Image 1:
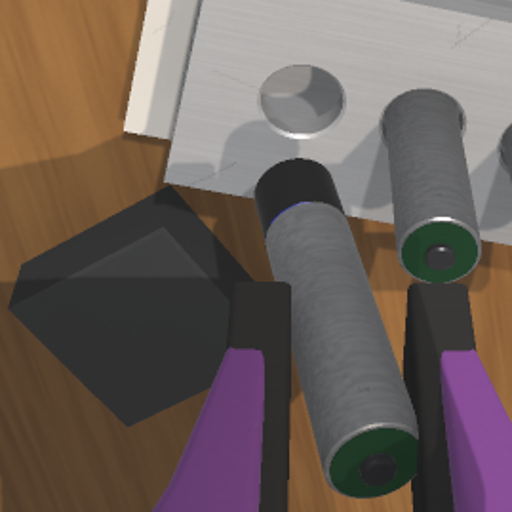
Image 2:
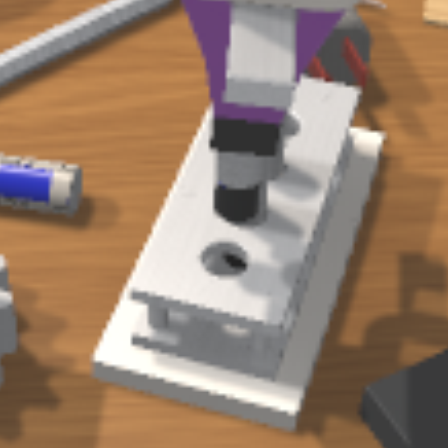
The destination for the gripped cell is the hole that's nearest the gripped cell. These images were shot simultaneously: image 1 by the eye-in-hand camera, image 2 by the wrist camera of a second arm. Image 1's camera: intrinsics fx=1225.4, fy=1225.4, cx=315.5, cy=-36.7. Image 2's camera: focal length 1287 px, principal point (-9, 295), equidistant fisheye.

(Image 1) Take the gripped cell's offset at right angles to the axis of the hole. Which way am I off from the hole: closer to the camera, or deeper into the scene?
Deeper into the scene.
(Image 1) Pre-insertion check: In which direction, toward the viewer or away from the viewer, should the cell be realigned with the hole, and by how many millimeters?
Toward the viewer, 1.9 mm
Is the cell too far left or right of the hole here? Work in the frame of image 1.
left
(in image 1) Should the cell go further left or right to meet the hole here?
right
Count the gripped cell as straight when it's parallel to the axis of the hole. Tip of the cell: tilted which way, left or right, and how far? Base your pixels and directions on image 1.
12° to the left
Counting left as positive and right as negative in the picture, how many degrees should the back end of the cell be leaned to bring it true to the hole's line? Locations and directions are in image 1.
12°
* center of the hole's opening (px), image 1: (301, 102)
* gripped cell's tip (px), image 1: (293, 189)
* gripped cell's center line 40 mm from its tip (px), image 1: (366, 432)
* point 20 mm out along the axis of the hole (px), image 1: (300, 191)
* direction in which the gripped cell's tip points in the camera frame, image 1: [-0.20, -0.46, 0.87]
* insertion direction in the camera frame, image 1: [0.00, -0.46, 0.89]
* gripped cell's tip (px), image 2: (236, 210)
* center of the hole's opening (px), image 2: (225, 258)
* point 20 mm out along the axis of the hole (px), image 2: (228, 199)
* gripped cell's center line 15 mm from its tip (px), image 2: (239, 155)
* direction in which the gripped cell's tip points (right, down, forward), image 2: [0.06, 0.80, 0.60]
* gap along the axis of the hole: 17.4 mm
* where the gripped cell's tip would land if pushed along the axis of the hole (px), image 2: (233, 261)
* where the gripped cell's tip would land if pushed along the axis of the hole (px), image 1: (295, 113)
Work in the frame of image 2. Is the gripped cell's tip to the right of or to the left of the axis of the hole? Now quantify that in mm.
right, 1.8 mm
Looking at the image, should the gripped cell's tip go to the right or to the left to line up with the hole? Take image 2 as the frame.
left
